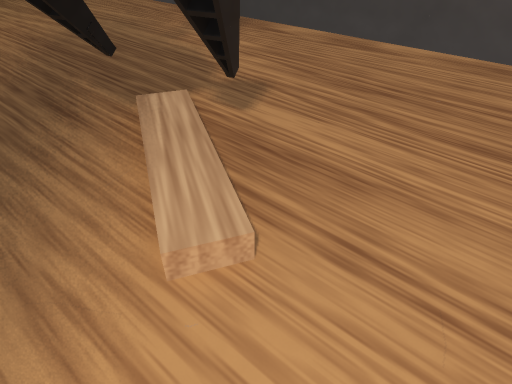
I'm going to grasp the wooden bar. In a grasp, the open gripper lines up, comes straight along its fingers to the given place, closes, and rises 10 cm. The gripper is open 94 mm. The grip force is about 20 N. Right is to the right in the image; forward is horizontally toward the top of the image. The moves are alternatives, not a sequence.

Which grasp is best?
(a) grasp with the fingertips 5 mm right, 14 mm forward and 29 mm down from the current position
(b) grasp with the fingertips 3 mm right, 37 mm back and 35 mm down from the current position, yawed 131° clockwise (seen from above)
(b)
